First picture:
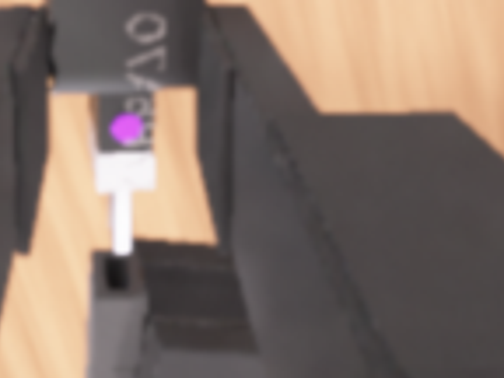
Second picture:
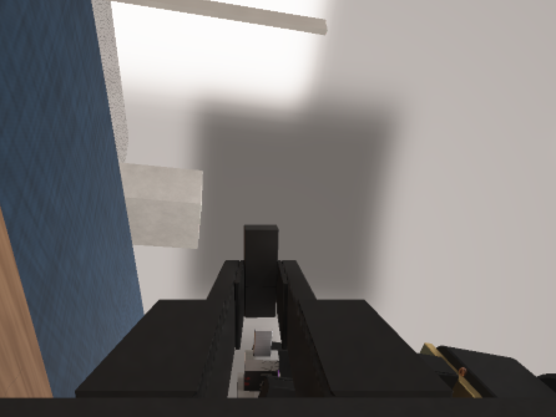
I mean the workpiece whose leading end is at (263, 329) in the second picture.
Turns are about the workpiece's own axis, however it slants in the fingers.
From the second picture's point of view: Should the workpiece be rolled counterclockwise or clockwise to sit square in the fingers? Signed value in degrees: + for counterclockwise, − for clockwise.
7
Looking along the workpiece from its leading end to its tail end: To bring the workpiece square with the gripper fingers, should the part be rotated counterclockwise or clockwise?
counterclockwise
